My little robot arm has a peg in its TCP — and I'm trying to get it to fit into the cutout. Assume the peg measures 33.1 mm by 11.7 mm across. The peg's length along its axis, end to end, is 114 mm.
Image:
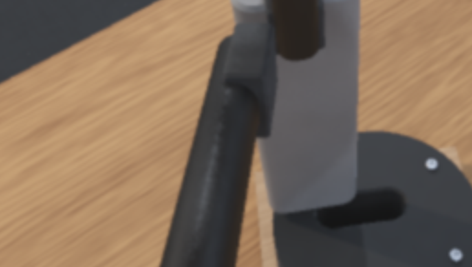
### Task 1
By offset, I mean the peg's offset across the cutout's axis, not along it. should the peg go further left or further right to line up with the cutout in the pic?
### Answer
further right
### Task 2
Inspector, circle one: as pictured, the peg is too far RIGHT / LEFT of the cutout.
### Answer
Left
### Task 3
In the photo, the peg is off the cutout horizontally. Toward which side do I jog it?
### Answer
The right side
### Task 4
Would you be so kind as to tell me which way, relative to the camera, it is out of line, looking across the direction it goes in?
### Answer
Away from the camera
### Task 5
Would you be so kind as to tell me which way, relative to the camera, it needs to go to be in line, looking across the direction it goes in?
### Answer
Toward the camera
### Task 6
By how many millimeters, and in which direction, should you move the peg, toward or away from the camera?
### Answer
3.0 mm toward the camera
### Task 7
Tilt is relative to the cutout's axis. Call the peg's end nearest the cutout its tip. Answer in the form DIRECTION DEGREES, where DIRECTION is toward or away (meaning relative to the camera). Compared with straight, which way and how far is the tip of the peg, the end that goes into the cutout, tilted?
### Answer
away 2
